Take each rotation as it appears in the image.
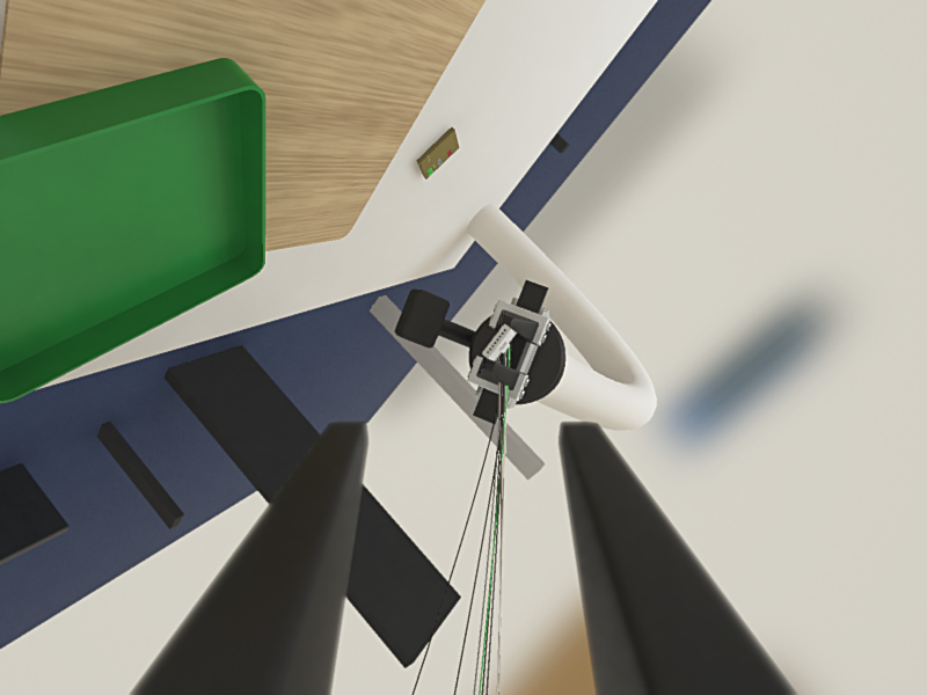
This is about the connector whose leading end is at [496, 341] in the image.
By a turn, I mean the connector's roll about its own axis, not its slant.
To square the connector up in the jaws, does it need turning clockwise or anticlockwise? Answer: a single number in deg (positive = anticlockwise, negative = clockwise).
16
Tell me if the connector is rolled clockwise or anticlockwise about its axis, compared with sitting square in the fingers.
Clockwise
